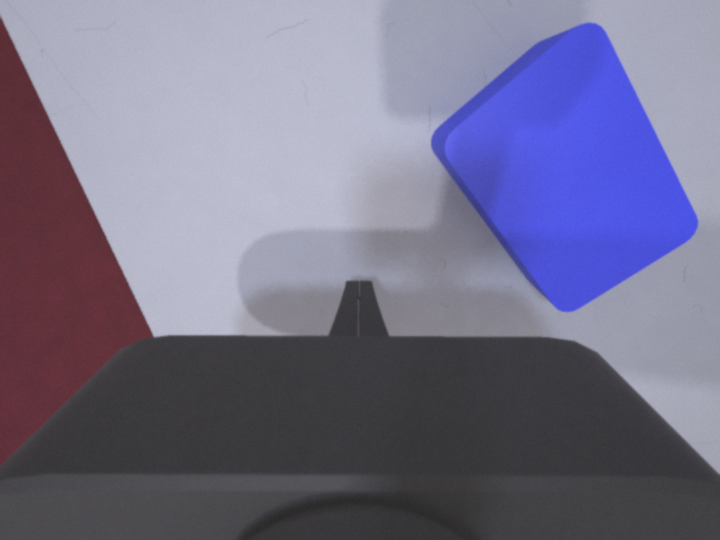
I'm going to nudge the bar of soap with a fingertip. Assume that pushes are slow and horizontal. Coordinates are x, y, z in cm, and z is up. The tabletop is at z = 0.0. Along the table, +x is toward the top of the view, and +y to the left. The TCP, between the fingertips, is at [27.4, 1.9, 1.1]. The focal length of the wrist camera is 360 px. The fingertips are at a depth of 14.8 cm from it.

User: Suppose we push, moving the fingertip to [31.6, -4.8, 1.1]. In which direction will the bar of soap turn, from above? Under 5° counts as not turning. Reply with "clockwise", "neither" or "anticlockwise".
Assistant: neither

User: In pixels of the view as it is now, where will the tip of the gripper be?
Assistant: [541, 196]

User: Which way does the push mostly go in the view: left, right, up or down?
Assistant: right

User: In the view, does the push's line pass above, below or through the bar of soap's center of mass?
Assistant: Through it

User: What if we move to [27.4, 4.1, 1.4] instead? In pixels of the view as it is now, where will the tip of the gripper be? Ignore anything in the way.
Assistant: [305, 299]
